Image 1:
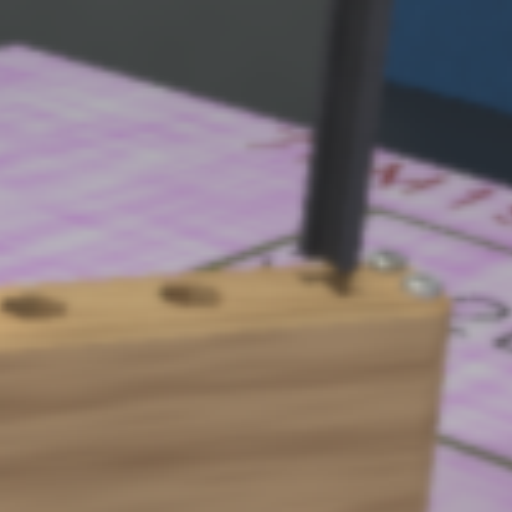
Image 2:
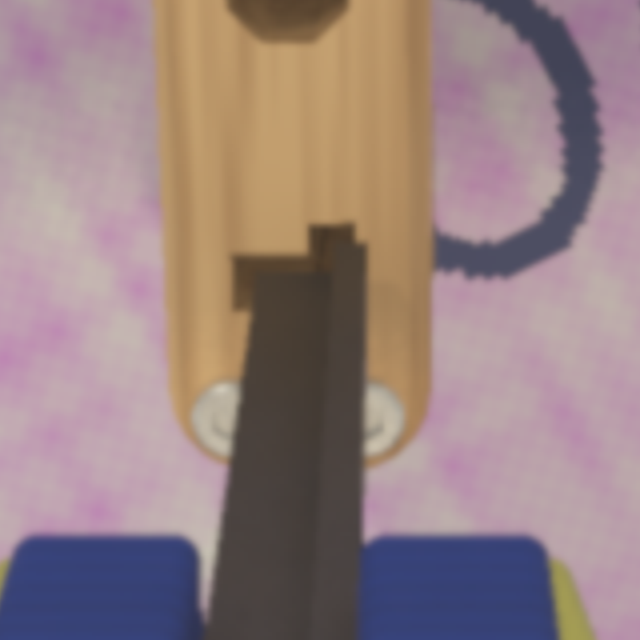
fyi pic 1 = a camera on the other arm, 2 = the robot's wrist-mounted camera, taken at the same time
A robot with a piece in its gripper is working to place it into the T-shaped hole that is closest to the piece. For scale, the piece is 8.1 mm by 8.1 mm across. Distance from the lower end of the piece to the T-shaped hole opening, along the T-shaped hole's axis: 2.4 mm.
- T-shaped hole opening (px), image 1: (339, 284)
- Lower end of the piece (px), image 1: (335, 264)
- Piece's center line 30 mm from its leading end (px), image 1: (361, 53)
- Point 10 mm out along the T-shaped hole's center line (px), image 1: (346, 215)
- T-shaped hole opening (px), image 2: (294, 283)
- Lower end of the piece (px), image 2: (312, 291)
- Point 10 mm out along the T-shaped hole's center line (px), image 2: (286, 326)
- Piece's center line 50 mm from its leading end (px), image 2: (287, 598)
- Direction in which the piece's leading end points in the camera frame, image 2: [0.00, -0.34, 0.94]
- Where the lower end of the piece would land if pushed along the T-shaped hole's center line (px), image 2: (314, 281)
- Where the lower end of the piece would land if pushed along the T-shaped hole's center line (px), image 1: (333, 280)
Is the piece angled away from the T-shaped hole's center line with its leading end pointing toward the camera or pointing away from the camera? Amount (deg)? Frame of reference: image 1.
Toward, 2 degrees
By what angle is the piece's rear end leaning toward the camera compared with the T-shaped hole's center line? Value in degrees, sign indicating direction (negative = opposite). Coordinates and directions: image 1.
-2
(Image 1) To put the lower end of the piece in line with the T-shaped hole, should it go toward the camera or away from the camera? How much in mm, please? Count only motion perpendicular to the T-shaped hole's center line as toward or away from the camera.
Toward, 1.2 mm
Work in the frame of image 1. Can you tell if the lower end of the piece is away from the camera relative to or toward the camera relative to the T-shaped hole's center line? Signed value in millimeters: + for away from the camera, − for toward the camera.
1.2
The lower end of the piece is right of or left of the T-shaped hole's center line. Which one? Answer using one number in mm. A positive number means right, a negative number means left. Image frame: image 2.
1.4
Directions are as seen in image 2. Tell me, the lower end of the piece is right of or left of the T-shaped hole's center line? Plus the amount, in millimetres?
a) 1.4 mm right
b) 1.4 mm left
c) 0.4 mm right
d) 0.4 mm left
a
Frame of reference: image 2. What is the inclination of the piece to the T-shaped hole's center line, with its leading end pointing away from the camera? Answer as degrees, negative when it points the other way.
-1
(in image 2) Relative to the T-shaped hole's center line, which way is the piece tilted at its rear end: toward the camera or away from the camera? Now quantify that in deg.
Away, 1 degree
